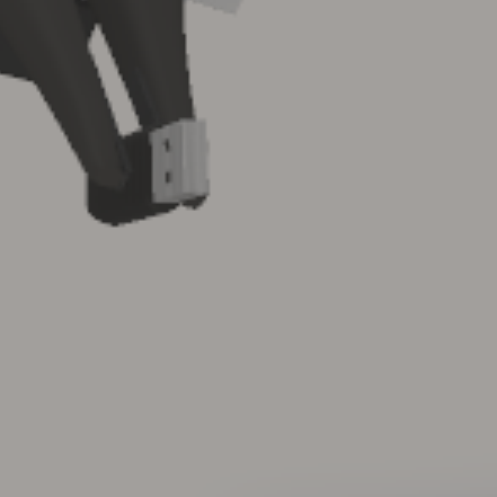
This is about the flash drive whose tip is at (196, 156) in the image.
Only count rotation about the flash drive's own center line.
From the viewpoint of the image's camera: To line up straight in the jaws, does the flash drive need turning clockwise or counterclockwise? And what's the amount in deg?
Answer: Clockwise, 12.5°
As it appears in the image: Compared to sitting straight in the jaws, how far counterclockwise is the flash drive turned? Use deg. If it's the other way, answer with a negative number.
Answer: 12.5
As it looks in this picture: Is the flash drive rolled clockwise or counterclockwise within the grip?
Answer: Counterclockwise
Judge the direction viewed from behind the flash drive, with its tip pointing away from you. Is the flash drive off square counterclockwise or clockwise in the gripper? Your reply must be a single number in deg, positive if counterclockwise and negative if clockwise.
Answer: -12.5
